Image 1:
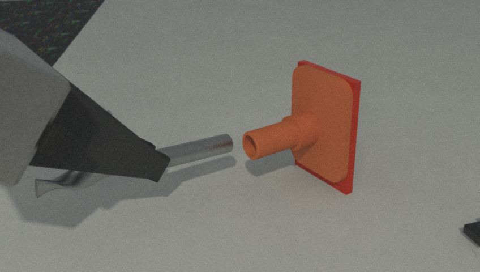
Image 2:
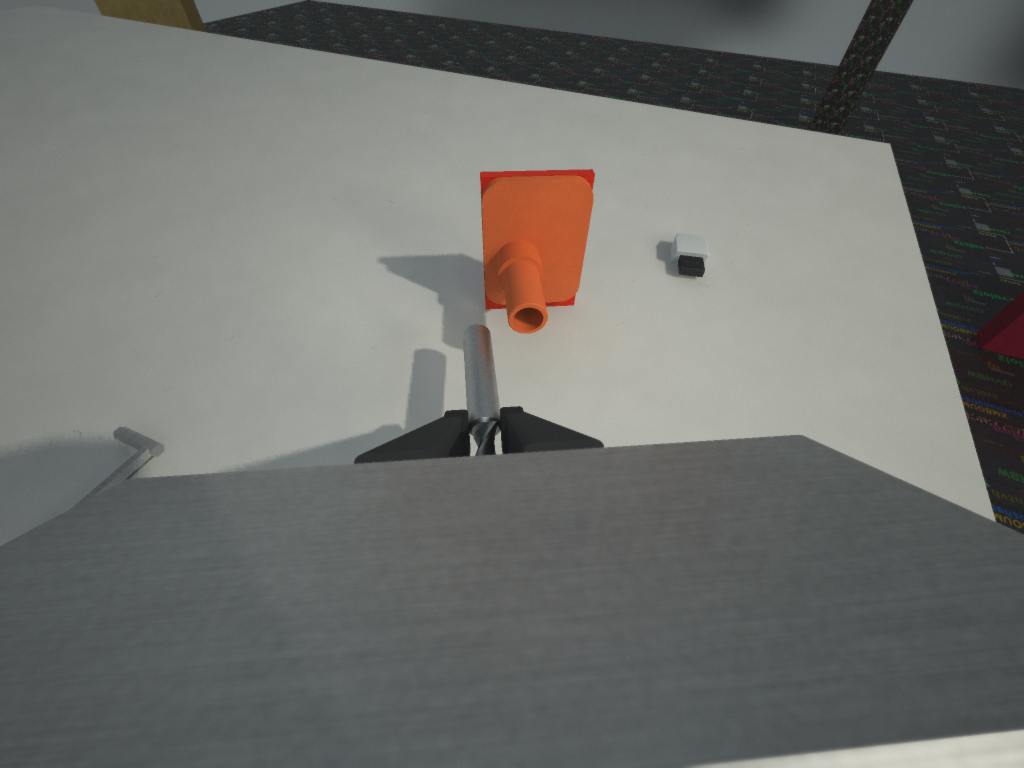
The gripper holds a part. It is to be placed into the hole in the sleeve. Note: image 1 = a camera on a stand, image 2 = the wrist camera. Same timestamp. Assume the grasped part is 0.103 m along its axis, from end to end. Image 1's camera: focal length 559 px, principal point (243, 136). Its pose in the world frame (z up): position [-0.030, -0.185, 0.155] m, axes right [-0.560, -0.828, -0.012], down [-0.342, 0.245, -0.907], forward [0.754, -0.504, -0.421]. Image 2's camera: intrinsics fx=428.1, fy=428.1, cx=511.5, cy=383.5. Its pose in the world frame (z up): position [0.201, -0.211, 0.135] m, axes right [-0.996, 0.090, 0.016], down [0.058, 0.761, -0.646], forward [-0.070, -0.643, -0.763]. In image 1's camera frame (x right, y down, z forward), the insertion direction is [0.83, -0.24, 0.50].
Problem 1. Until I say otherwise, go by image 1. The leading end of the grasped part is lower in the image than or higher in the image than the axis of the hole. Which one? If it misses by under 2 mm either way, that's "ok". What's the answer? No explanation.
higher
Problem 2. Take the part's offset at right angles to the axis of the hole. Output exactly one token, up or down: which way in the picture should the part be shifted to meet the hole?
down
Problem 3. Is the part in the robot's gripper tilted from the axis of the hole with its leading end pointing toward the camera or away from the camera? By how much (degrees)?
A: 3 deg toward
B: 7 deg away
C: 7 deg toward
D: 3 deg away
D
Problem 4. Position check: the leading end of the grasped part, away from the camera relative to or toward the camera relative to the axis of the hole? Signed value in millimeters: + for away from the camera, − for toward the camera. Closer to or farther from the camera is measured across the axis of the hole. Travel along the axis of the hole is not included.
+19.4
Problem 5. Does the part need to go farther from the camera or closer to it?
Closer to the camera, by 19.4 mm.
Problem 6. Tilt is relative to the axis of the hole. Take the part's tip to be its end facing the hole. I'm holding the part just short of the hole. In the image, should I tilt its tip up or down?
Up
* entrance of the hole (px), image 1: (249, 146)
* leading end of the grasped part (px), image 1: (229, 142)
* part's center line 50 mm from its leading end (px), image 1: (145, 162)
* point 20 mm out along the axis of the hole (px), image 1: (216, 156)
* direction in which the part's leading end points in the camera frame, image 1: [0.81, -0.19, 0.55]
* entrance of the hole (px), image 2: (528, 319)
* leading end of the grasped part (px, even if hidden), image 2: (476, 333)
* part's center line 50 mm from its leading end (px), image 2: (486, 440)
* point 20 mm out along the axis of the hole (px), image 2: (534, 358)
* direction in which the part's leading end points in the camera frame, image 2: [-0.11, -0.71, 0.69]
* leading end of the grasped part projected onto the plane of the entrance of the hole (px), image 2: (476, 332)
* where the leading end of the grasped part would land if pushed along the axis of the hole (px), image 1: (229, 142)
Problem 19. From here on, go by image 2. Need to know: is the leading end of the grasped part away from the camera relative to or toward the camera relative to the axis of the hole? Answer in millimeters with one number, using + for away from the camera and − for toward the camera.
+3.8
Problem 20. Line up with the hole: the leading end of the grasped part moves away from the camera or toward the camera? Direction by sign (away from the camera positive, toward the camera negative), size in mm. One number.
-3.8
